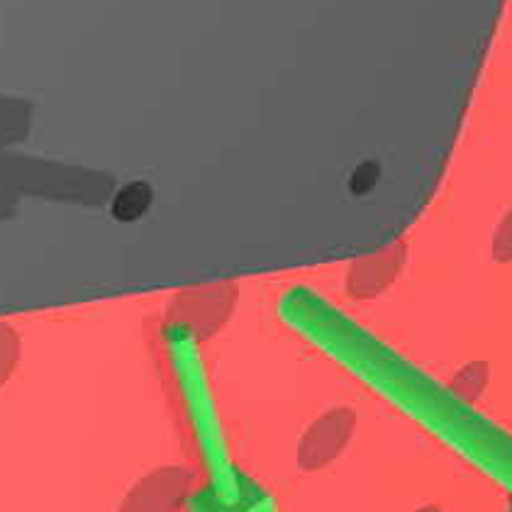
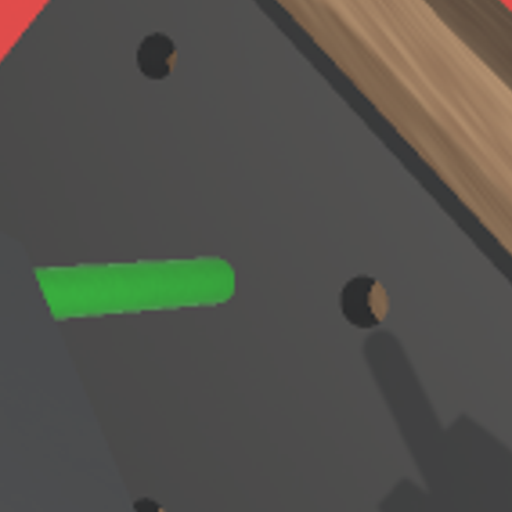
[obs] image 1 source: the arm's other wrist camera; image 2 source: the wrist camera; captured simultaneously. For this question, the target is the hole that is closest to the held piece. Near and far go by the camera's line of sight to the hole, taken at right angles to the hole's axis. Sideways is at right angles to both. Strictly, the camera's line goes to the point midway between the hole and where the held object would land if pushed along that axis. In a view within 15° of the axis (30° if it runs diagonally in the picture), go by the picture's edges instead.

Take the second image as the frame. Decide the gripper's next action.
Shift the held piece 2.6 mm toward the bottom of the picture and 2.6 mm nearer to the camera. Then guide it straight in.
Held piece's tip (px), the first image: [294, 302]
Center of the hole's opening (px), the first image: [132, 201]
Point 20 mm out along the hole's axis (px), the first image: [248, 296]
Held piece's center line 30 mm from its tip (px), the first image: [503, 457]
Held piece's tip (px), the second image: [215, 280]
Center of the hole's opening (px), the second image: [363, 302]
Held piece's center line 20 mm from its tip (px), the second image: [79, 291]
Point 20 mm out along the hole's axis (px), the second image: [259, 308]
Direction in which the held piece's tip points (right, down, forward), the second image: [0.68, 0.06, 0.73]
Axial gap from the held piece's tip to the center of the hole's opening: 22.9 mm
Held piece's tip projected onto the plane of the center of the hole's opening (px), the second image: [337, 276]
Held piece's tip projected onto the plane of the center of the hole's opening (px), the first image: [161, 195]
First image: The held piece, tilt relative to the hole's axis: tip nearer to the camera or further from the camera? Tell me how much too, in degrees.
Further, 1°
